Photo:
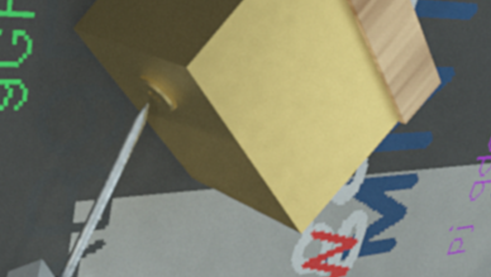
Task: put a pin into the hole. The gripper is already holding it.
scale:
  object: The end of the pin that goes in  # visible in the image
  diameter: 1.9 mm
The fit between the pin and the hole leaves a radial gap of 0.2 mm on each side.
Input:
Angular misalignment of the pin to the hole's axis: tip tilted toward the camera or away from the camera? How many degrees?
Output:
toward, 11 deg
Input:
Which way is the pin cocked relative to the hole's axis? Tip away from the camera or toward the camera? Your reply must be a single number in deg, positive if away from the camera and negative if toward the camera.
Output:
-11
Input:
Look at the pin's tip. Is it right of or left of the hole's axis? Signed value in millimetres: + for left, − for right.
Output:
+0.1
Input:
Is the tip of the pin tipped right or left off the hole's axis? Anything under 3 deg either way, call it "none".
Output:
left
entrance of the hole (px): (154, 96)
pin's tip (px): (148, 103)
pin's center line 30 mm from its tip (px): (68, 269)
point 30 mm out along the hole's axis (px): (34, 240)
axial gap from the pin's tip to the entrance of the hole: 1.5 mm
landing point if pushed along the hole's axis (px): (154, 96)
